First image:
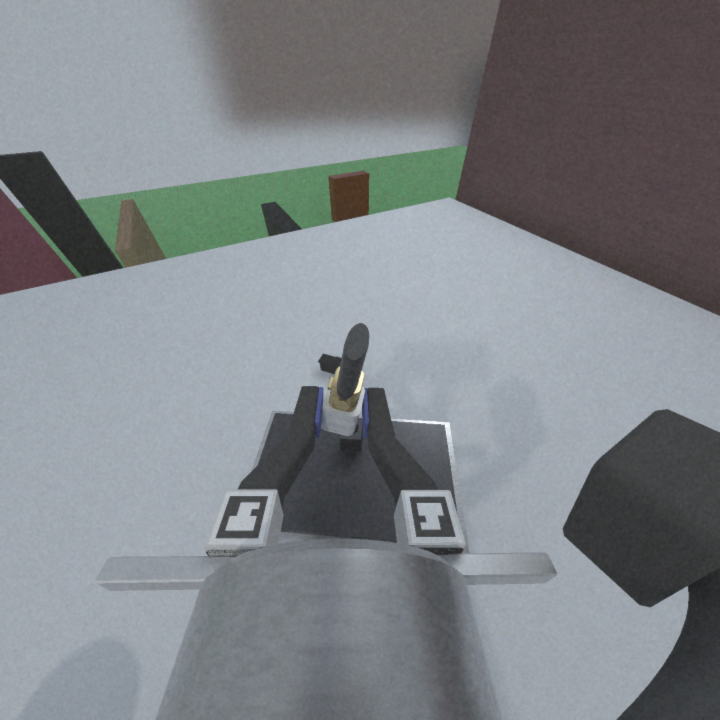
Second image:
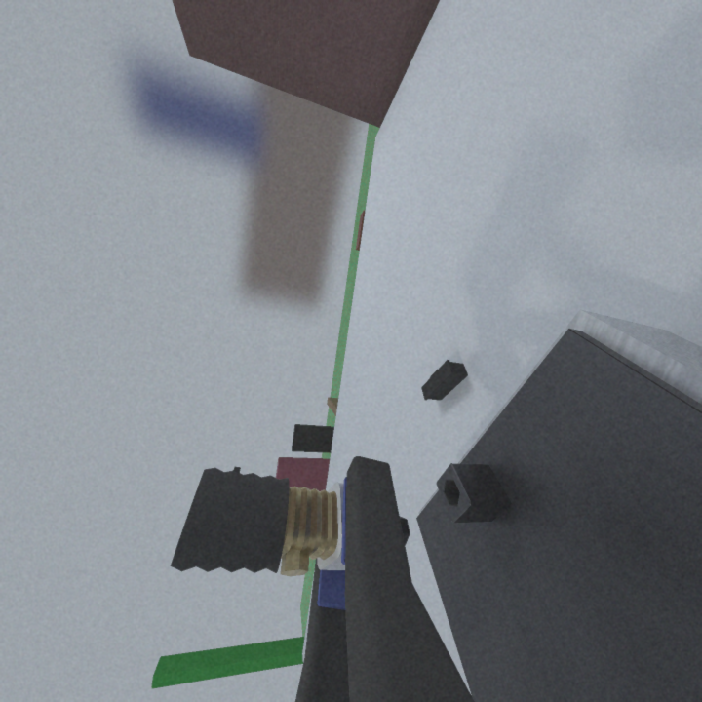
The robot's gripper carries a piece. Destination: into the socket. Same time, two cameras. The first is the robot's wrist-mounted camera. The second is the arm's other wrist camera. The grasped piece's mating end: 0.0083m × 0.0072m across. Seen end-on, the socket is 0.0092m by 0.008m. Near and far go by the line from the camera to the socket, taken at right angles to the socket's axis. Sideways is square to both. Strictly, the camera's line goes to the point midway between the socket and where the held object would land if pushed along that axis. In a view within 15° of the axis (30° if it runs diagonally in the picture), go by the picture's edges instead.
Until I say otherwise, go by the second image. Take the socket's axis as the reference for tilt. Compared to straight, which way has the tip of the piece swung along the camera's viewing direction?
Away from the camera
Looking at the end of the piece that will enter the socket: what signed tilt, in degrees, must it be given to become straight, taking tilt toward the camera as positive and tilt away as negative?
9°
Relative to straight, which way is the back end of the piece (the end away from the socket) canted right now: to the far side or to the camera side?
Camera side
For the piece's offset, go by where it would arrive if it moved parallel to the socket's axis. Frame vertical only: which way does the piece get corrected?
Toward the top
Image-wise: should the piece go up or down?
Up
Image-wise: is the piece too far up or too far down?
Too far down
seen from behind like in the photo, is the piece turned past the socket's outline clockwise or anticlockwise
clockwise
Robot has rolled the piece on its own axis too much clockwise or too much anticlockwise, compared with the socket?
clockwise
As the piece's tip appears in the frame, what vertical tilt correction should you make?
Tip tilted up
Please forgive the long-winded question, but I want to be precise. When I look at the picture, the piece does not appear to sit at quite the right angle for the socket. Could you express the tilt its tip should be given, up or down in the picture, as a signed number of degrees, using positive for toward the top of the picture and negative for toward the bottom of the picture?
+6°
